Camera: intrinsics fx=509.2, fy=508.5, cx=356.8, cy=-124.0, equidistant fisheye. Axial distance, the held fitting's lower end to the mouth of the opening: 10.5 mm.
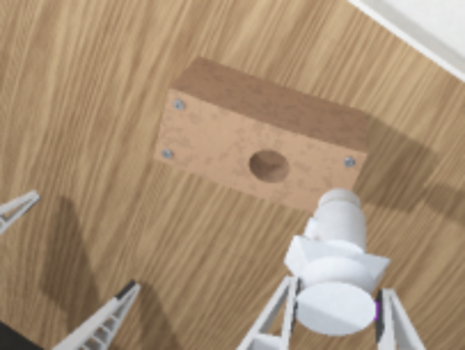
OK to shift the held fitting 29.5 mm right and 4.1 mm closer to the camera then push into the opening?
Not yet. That move goes the wrong way. Swing the held fitting's tail end 5 deg farther from the camera, pivoting on its tip. Shift the held fitting 29.5 mm left and 4.1 mm closer to the camera. Then slide it straight in.
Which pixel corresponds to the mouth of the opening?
(269, 166)
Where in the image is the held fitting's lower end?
(340, 202)
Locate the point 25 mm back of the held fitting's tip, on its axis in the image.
(338, 237)
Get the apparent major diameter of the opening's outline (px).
42
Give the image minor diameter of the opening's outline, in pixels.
32
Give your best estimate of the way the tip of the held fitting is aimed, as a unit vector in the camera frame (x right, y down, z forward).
[-0.01, 0.09, 1.00]
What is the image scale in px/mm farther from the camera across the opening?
2.0
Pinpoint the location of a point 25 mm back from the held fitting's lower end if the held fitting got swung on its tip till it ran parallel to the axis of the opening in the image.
(338, 242)
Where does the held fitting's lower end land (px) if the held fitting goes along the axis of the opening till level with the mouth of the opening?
(341, 187)
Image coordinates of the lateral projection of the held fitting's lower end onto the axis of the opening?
(264, 180)
